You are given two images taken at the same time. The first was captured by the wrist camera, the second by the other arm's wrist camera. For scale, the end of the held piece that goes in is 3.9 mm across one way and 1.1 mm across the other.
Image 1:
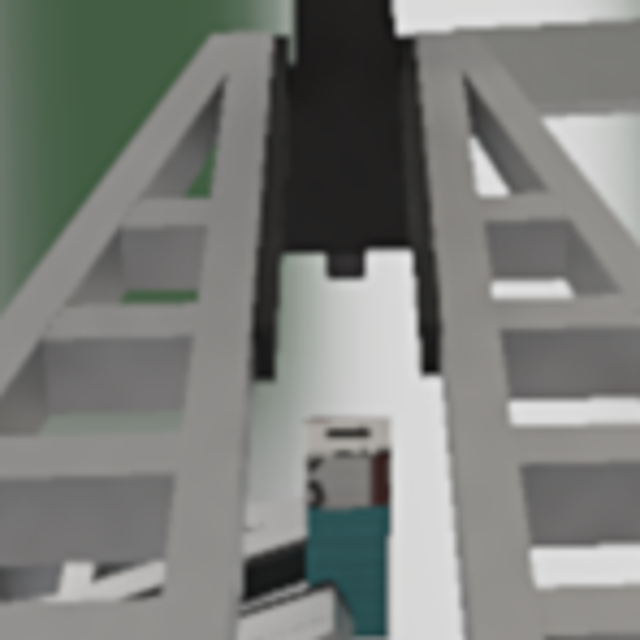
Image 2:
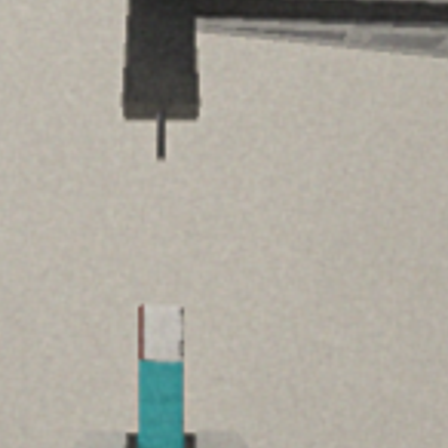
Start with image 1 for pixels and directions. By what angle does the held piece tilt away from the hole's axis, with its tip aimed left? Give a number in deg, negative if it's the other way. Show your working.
Tip at x=346, y=277
20 mm back along its center line: x=344, y=80
If it were straight, that would be at x=344, y=80
The difference has a component of 0.0 px right
At about 11.82 px/mm, that's 0.0 / 11.82 = 0.0 mm
Its rear end leans asin(0.0 / 20) = 0° that way
So: 0

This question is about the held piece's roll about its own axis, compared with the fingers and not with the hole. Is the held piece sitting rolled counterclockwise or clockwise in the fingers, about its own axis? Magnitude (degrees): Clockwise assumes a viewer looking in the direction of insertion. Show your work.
Across its tip, its midline runs from x=325, y=277 to x=368, y=276
Square in the fingers, that would run from x=325, y=277 to x=368, y=276
So it's rolled about 0°
So: 0°

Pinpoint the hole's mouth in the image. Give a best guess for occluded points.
x=348, y=433

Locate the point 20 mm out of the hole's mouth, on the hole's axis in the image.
x=346, y=254

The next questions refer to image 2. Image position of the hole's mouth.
x=160, y=305

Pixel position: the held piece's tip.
x=161, y=159

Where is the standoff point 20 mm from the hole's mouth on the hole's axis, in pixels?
x=161, y=138

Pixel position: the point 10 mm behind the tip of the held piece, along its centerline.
x=161, y=74

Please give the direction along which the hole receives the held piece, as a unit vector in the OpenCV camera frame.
[0.00, 1.00, 0.05]

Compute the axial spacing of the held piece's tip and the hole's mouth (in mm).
17.6

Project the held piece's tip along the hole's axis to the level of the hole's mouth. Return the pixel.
x=160, y=305

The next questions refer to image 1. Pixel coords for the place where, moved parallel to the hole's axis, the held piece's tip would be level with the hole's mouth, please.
x=348, y=433
